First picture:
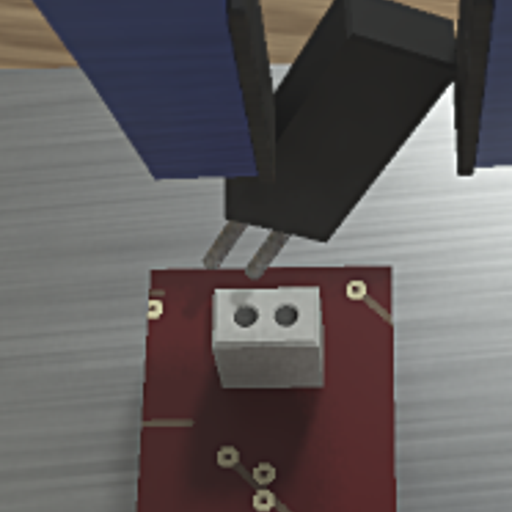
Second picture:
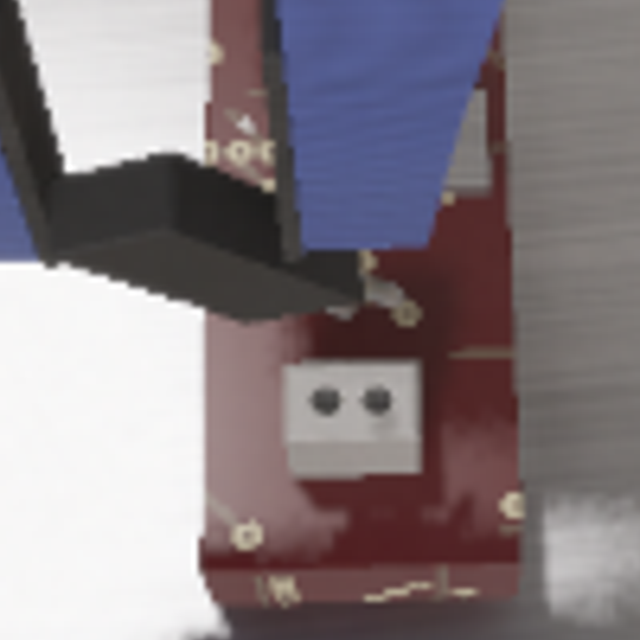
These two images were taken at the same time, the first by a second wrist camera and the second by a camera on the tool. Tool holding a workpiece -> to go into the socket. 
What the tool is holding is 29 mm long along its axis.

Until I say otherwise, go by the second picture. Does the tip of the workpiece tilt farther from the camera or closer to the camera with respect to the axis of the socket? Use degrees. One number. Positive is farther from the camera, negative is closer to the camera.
6

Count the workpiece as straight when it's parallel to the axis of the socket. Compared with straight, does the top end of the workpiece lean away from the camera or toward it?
toward

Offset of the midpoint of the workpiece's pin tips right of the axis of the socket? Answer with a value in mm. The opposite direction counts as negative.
2

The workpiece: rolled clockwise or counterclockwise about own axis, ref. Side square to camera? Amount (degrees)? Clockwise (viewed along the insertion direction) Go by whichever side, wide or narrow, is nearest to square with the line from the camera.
Counterclockwise, 28°

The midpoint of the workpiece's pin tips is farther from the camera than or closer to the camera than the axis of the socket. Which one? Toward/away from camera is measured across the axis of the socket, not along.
Farther

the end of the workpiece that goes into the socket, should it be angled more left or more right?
left

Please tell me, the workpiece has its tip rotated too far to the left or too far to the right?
Too far to the right.

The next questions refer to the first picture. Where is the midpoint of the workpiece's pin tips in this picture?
(232, 267)

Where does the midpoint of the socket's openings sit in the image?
(265, 315)

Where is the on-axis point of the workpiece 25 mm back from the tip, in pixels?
(376, 64)

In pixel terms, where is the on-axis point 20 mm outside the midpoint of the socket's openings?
(244, 196)

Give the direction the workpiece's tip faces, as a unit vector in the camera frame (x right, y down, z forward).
[-0.45, 0.48, 0.75]

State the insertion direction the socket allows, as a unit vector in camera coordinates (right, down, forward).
[0.01, 0.42, 0.91]

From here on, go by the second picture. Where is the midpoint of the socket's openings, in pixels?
(352, 399)

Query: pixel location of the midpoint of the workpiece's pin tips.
(370, 302)

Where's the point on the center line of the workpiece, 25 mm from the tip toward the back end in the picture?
(148, 219)

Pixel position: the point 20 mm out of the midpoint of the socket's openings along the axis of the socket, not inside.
(343, 298)

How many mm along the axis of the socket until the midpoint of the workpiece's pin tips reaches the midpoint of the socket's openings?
13 mm

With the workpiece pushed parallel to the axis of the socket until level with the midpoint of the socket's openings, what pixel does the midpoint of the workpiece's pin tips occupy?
(373, 367)

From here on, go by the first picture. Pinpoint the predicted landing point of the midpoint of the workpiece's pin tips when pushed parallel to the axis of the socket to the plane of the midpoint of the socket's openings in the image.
(247, 339)
